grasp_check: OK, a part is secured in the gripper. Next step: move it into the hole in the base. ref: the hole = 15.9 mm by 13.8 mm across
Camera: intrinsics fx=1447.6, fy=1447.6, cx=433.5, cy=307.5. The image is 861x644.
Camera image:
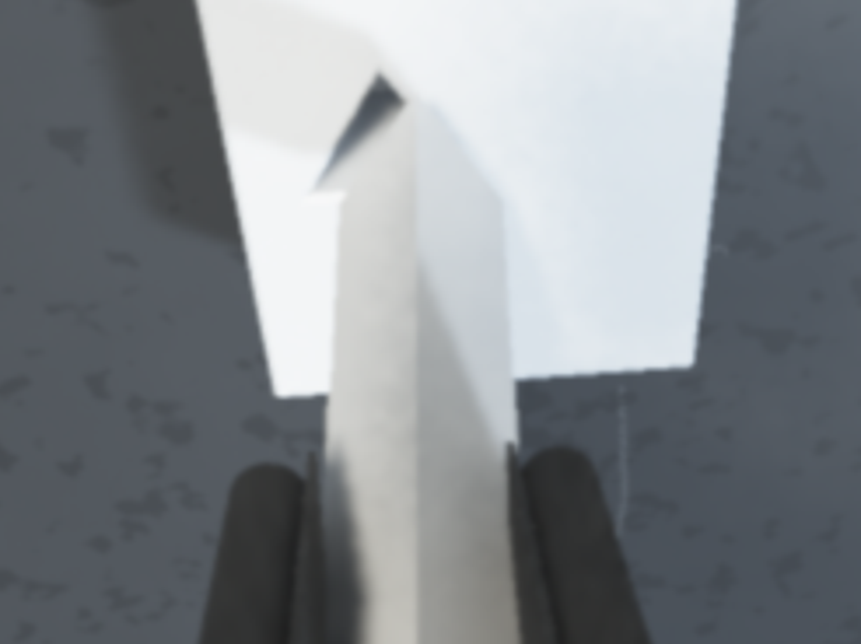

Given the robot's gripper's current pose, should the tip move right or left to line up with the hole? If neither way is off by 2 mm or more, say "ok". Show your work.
Tip at (419, 164), hole at (387, 155)
Gap along the axis ≈ 4.8 mm
Pushed straight in, it lands at (416, 130)
Its miss has a component of 30.6 px right
Scale that way ≈ 10.92 px/mm
Offset = 30.6 / 10.92 = 2.8 mm
Final answer: left

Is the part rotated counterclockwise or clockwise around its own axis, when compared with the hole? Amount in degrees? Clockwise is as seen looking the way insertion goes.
clockwise, 2°

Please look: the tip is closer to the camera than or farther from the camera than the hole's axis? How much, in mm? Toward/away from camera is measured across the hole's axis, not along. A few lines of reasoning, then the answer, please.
Tip at (419, 164), hole at (387, 155)
Gap along the axis ≈ 4.8 mm
Pushed straight in, it lands at (416, 130)
Its miss has a component of 23.7 px closer to the camera
Scale that way ≈ 8.48 px/mm
Offset = 23.7 / 8.48 = 2.8 mm
Final answer: closer, 2.8 mm

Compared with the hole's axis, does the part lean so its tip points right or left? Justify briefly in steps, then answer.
Tip at (419, 164)
30 mm back along its center line: (420, 440)
If it were straight, that would be at (438, 426)
The difference has a component of 18.5 px left
At about 13.41 px/mm, that's 18.5 / 13.41 = 1.4 mm
Its rear end leans asin(1.4 / 30) = 3° that way, so its tip points right
Final answer: right

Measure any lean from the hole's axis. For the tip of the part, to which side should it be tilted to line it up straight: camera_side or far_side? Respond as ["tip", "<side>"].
["tip", "far_side"]

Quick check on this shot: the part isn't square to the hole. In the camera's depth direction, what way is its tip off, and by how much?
Toward the camera, 3°
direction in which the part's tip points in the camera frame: [-0.01, -0.75, 0.66]
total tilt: 4°
